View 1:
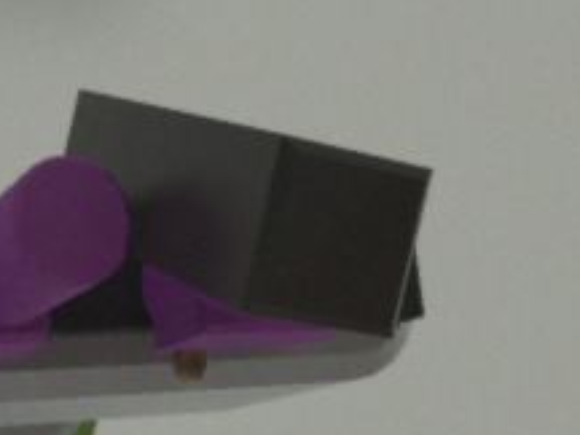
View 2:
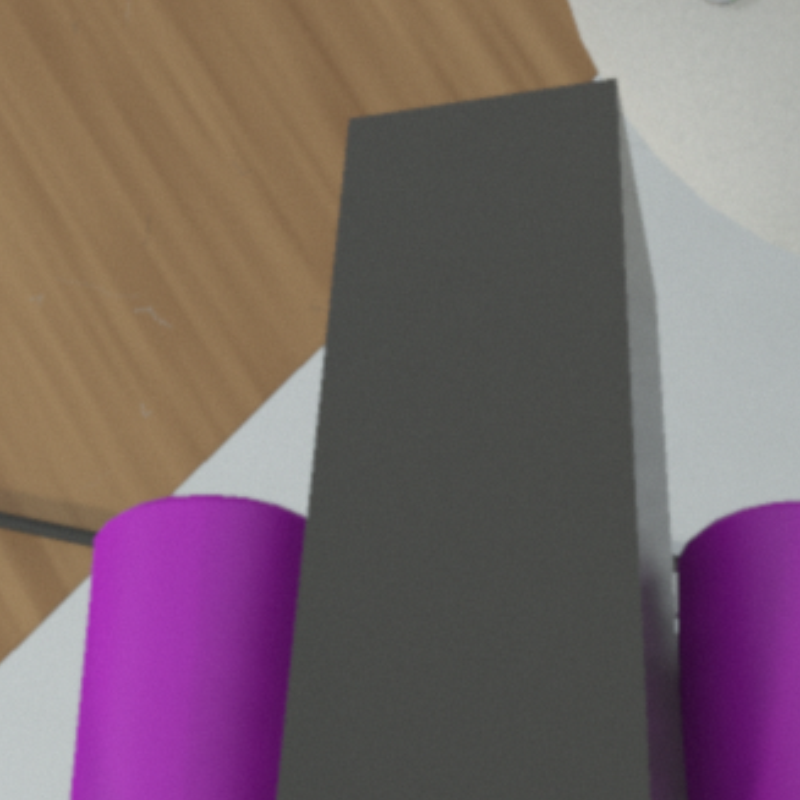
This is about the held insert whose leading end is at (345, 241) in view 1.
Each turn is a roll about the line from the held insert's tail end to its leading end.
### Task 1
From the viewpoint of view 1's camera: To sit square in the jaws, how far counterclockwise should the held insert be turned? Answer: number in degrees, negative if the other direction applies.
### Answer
+11

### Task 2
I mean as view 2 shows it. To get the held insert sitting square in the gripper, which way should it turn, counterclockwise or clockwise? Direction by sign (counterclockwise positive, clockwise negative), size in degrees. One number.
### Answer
-11

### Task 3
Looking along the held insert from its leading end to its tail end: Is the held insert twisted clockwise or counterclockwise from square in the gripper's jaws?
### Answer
clockwise
